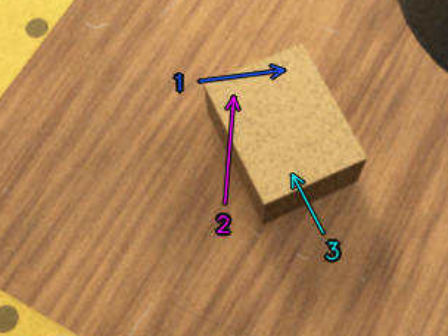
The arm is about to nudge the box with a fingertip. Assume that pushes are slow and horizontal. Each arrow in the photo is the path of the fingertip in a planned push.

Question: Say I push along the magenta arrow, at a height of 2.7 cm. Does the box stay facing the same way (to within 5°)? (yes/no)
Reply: no

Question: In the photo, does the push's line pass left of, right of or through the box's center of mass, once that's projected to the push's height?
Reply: Left of it

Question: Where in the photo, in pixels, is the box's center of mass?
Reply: [282, 134]

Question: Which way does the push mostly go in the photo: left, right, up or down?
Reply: up

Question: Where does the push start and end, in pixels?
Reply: From [224, 203] to [233, 97]
